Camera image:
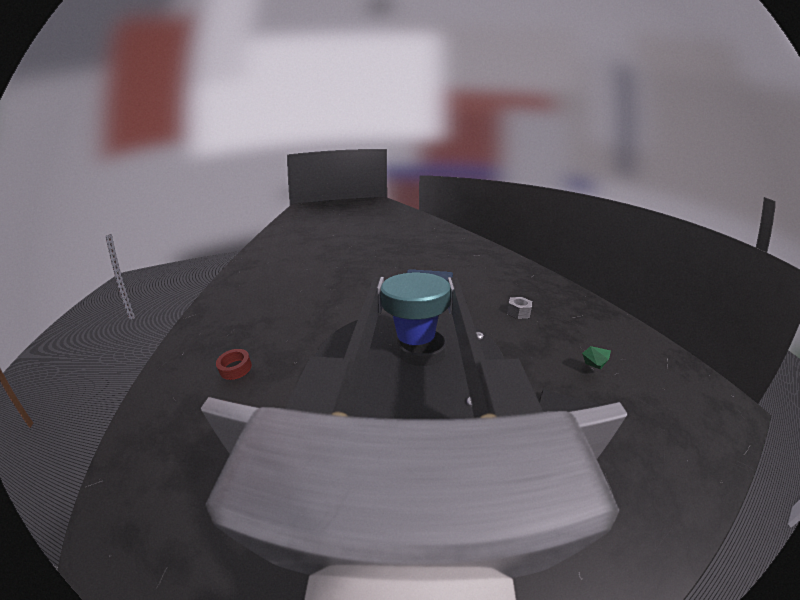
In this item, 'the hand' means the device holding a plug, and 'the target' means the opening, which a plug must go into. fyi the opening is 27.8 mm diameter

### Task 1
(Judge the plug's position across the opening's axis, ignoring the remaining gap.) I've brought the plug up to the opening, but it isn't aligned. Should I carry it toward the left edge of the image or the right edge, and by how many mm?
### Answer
The right edge, 4 mm
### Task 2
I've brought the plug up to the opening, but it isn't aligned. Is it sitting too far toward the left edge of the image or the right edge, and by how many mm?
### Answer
The left edge, 4 mm
